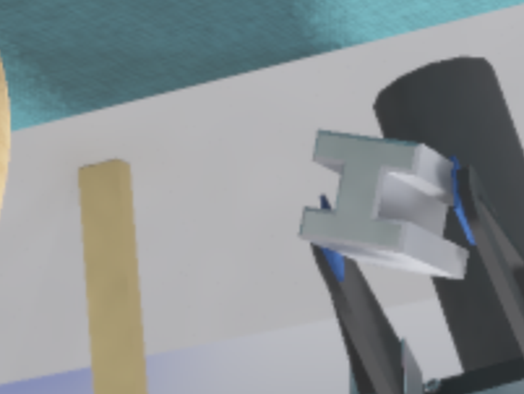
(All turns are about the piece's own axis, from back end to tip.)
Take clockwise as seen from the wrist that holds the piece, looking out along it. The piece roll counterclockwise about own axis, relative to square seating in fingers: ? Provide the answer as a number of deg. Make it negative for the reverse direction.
24
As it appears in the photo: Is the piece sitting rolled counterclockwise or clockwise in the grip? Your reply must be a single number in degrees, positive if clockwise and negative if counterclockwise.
24
